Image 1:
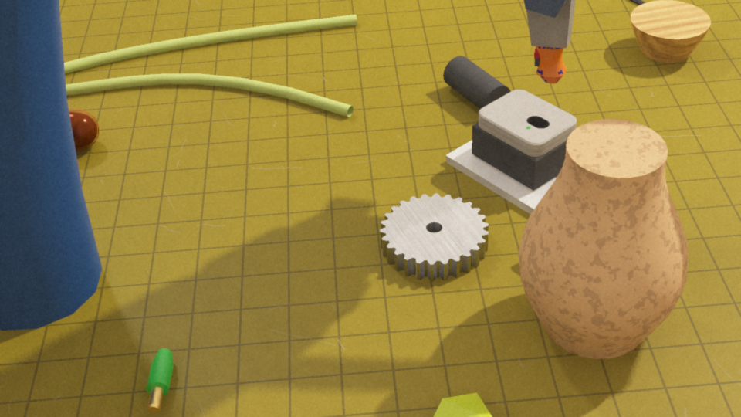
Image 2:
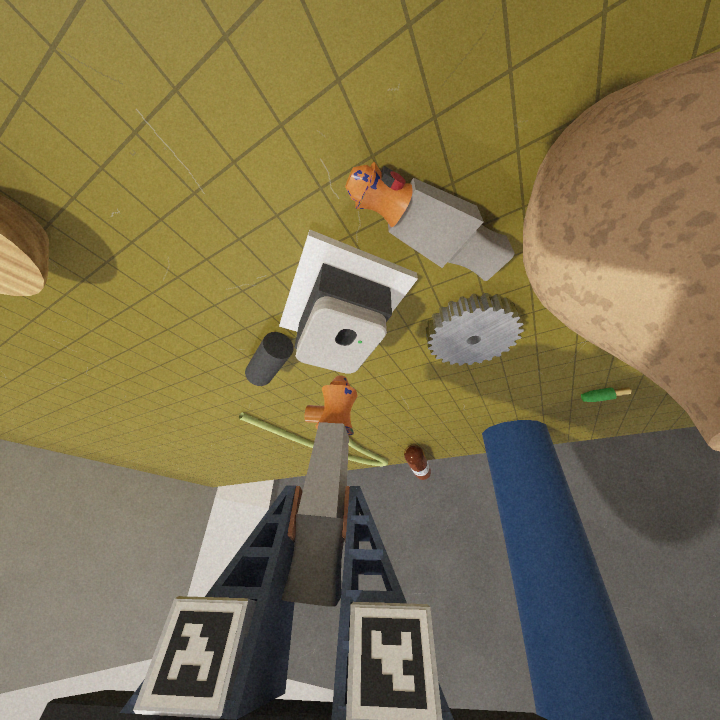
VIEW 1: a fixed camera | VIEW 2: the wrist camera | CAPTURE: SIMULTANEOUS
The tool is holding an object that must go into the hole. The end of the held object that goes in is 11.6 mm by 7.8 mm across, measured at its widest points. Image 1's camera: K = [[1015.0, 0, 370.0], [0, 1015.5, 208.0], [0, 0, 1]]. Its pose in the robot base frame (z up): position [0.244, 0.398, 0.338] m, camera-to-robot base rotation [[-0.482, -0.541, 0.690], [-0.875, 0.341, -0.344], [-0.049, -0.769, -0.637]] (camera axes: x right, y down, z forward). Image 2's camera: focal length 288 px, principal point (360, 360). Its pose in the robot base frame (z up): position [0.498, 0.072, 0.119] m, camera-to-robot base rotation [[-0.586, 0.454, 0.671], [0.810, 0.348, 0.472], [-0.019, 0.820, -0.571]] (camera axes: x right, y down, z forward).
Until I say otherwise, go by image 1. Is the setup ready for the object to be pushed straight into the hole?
No. Swing the object's tail end 4° right and 5° toward the camera, pivoting on its tip. Roll it 27° clockwise, as seen from its tail end. Move the object 5.2 mm left and 1.2 mm away from the camera. Then guide it straight in.

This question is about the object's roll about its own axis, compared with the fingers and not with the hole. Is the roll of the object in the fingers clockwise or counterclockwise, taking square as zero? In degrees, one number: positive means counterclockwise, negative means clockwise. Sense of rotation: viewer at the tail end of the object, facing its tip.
0
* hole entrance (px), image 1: (538, 122)
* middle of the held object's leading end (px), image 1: (551, 81)
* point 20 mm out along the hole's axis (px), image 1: (540, 89)
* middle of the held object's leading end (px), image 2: (341, 379)
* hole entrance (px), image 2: (345, 337)
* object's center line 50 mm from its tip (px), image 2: (323, 521)
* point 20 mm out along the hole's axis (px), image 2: (343, 373)
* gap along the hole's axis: 25.8 mm
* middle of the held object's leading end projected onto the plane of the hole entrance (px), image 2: (344, 330)
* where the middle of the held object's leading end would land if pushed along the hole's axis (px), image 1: (548, 124)
